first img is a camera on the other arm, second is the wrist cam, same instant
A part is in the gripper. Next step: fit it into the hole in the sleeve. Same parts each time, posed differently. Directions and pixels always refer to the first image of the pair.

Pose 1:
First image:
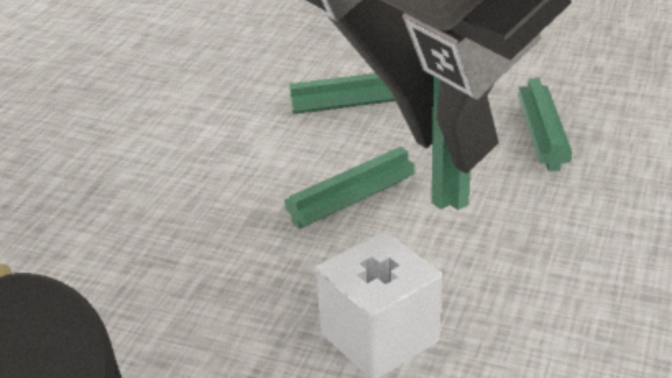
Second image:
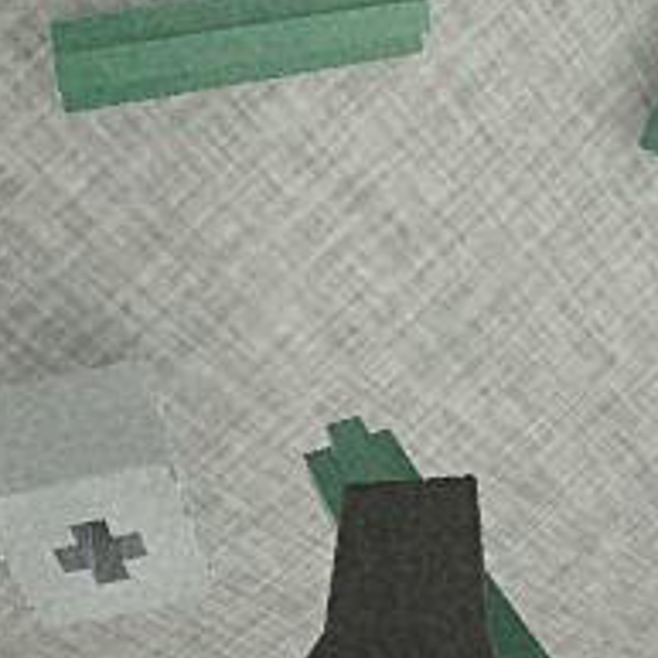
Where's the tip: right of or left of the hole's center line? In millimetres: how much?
19 mm right
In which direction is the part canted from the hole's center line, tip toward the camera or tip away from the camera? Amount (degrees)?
0°
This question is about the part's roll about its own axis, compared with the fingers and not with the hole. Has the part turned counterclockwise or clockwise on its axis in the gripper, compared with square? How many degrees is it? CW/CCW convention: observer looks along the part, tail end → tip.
0°
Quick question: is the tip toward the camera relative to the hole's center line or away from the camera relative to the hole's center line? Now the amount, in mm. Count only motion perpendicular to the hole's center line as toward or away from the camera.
28 mm away
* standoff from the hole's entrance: 3 mm

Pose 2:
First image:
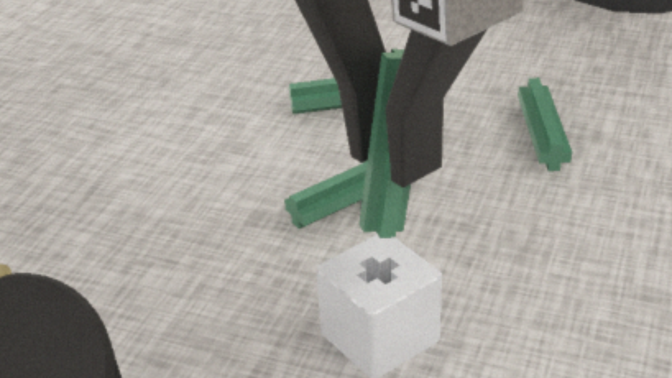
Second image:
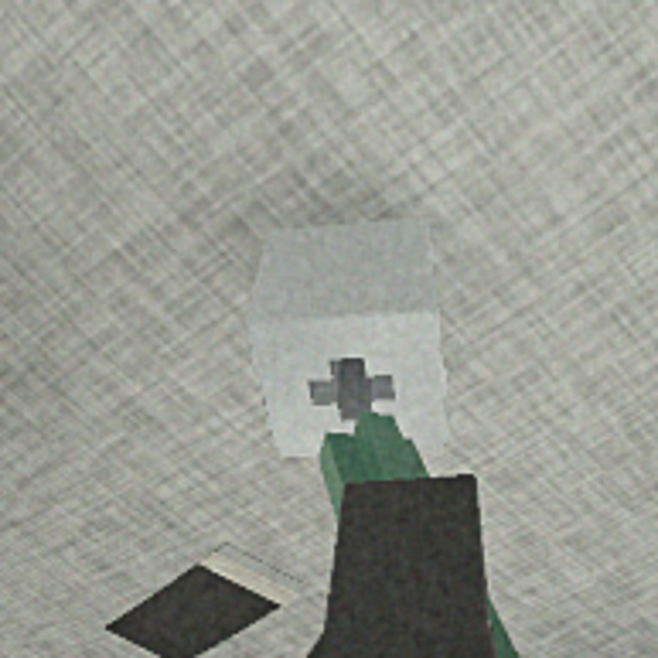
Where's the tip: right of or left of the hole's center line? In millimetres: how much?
1 mm right
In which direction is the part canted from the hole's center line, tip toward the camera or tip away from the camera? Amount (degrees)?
12° toward
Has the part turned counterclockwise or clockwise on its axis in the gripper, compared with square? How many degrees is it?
23° clockwise
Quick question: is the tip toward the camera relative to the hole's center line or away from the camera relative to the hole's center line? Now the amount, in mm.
2 mm away
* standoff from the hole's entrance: 13 mm

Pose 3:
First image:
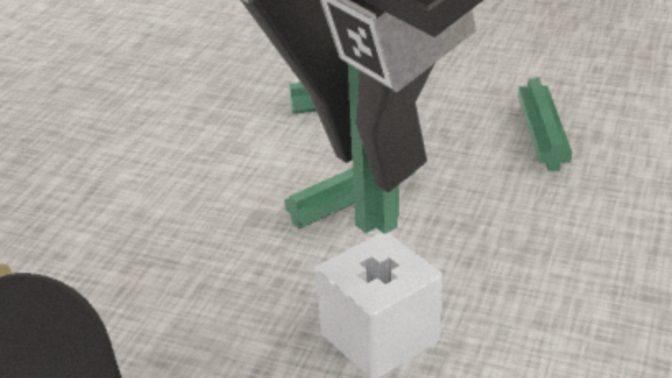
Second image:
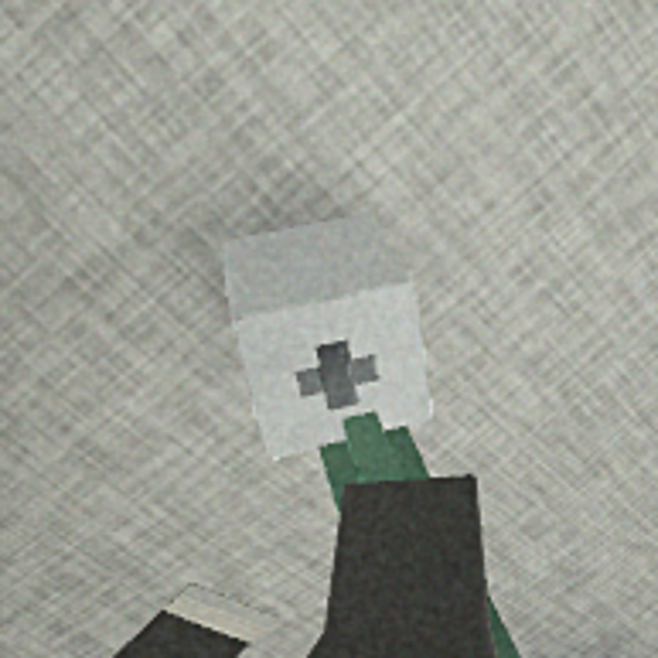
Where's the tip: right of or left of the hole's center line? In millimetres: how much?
0 mm
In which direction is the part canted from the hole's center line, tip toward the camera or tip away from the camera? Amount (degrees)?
0°
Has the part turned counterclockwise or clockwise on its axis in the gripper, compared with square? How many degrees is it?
0°
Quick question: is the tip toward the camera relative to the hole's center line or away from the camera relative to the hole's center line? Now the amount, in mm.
0 mm
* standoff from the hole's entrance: 16 mm

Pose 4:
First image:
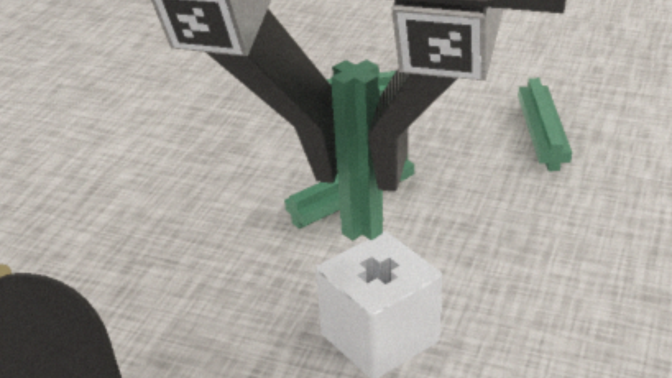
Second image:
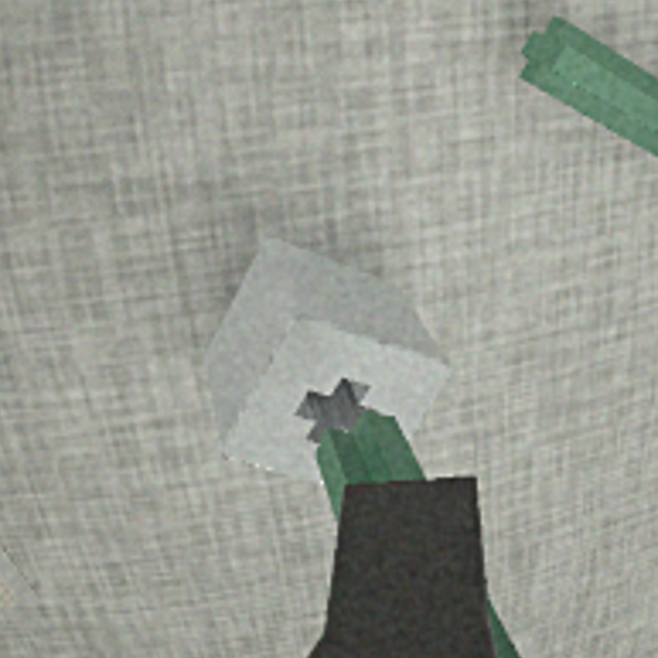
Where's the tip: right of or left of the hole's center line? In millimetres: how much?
4 mm left
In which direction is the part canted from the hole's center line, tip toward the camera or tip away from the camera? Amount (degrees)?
1° away
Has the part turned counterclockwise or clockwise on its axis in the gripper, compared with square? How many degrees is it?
31° clockwise
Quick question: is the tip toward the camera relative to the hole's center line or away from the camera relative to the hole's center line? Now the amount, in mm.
2 mm away
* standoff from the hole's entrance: 13 mm
